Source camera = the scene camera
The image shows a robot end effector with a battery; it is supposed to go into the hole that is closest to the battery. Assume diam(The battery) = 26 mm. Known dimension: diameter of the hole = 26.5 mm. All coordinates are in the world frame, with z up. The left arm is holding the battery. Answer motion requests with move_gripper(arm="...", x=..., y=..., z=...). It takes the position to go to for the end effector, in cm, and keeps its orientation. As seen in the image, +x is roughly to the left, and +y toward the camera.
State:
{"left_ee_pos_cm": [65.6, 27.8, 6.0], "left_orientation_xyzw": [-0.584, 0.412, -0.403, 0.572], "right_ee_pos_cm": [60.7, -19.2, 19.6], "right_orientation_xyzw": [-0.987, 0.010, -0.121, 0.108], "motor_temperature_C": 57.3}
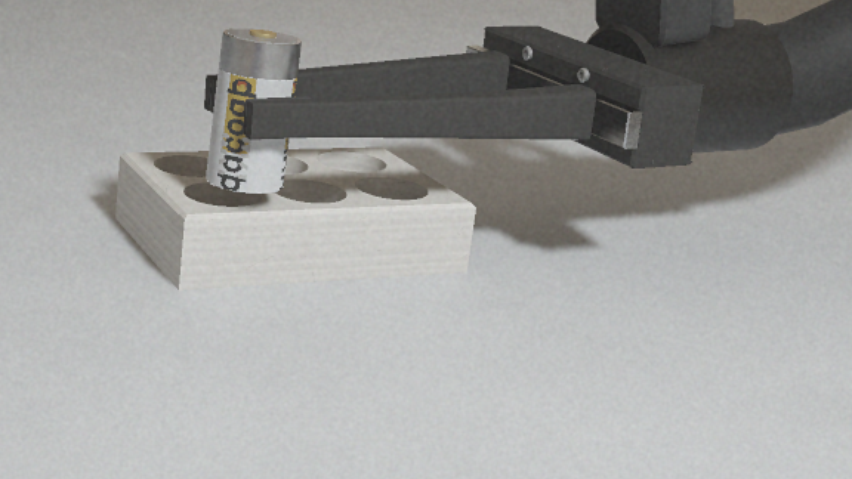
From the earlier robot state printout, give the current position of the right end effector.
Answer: [60.7, -19.2, 19.6]
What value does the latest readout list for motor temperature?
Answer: 57.3 C
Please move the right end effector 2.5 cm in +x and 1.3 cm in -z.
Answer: move_gripper(arm="right", x=63.2, y=-19.2, z=18.3)
